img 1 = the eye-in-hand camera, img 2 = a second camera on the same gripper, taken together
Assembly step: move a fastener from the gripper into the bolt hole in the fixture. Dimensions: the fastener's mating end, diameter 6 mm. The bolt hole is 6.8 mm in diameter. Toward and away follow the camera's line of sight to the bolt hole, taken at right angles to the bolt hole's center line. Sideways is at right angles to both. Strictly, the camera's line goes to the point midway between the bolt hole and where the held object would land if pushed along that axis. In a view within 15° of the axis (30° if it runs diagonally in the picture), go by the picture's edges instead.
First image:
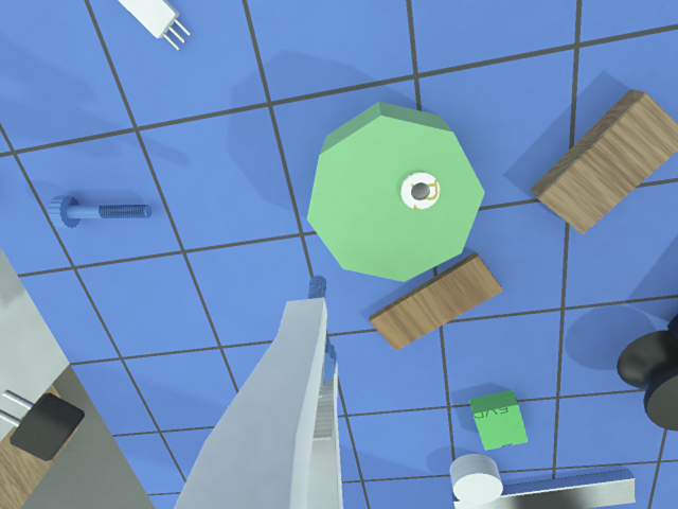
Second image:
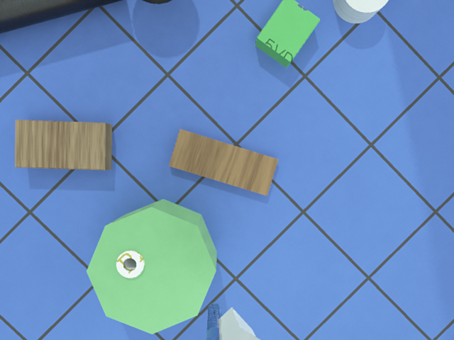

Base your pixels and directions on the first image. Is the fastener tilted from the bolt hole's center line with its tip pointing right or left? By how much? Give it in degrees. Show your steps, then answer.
Tip at (318, 281)
10 mm back along its center line: (316, 298)
If it were straight, that would be at (315, 297)
The difference has a component of 1.2 px right
At about 3.03 px/mm, that's 1.2 / 3.03 = 0.4 mm
Its rear end leans asin(0.4 / 10) = 2° that way, so its tip points left
So: left, 2°
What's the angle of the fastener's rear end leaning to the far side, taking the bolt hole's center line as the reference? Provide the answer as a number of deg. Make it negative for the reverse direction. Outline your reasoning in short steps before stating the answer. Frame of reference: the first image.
If it were straight, the fastener would be seen about 32° from end-on
It's seen about 34° from end-on
Its rear end leans 34 - 32 = 2° to the far side, so its tip points to the near side
So: +2
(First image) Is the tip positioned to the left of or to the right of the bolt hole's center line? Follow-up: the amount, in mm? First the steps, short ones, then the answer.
Tip at (318, 281), bolt hole at (420, 191)
Gap along the axis ≈ 18.1 mm
Pushed straight in, it lands at (323, 257)
Its miss has a component of 97.5 px left
Scale that way ≈ 2.72 px/mm
Offset = 97.5 / 2.72 = 35.8 mm
So: left, 35.8 mm
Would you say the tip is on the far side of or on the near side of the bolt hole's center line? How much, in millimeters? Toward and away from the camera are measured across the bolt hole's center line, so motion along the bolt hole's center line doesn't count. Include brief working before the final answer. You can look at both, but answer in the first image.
The first image: tip at (318, 281), bolt hole at (420, 191)
The second image: tip at (214, 309), bolt hole at (129, 264)
Let g be the gap along the axis, d the offset away from the first image's camera, and s the offset to the right in the first image
s ≈ -35.8 mm
In the first image it looks 18.5 mm out along the axis: 0.35 g + 0.89 d + 0.3 s = 18.5
In the second image it looks -7.9 mm out along the axis: 0.43 g - 0.88 d - 0.2 s = -7.9
Solving: g = 17.8 mm, d = 25.8 mm
So: far side, 25.8 mm
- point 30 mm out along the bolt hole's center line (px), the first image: (431, 226)
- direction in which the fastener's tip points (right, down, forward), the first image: [0.02, -0.51, 0.86]
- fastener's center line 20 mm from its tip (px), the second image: (214, 333)
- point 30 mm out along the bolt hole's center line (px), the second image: (106, 292)
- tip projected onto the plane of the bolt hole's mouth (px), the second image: (215, 290)
